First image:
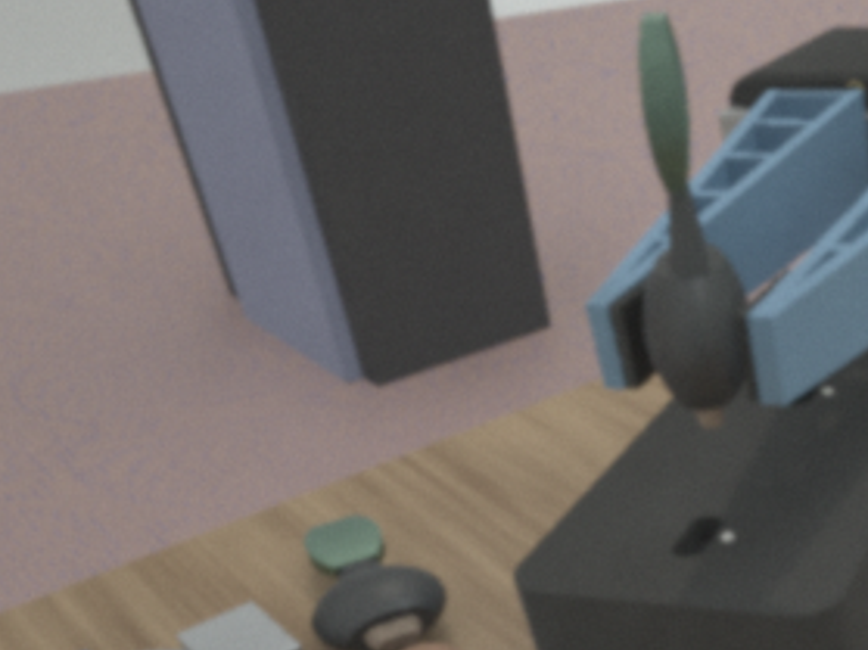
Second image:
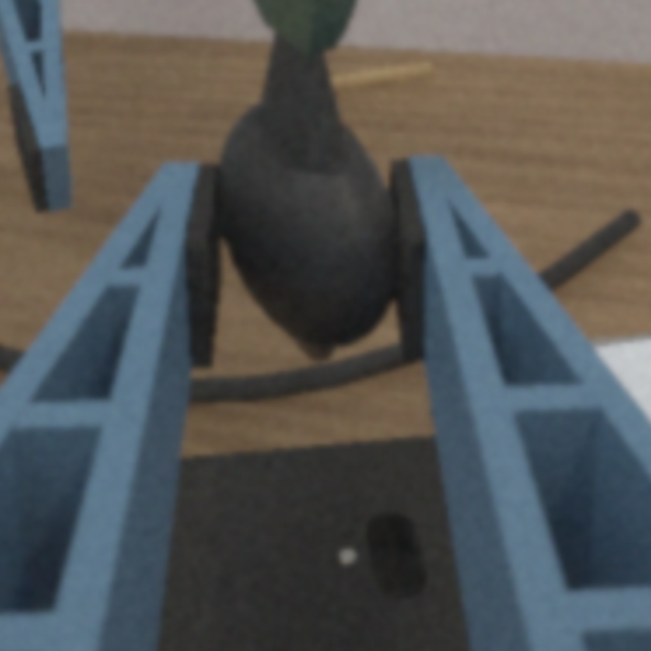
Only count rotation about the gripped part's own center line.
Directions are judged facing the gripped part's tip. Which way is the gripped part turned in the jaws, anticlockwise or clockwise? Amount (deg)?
27° clockwise
